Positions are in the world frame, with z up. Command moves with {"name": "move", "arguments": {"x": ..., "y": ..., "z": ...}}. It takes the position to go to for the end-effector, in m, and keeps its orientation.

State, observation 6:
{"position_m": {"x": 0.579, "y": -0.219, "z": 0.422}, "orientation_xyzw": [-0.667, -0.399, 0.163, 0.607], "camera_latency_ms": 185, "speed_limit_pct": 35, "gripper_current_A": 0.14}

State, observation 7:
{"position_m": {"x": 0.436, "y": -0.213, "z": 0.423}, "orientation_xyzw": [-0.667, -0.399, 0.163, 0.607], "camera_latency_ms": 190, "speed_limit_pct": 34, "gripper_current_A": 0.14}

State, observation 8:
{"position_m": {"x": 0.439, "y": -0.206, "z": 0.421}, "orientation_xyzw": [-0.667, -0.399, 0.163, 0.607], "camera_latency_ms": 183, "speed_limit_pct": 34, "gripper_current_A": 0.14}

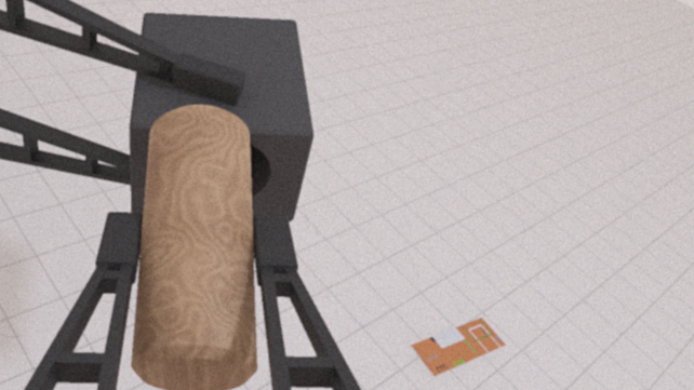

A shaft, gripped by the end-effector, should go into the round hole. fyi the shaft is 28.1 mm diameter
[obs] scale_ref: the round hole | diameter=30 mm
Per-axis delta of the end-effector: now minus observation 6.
{"x": -0.140, "y": 0.013, "z": -0.001}
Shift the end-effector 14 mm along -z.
{"name": "move", "arguments": {"x": 0.439, "y": -0.206, "z": 0.407}}
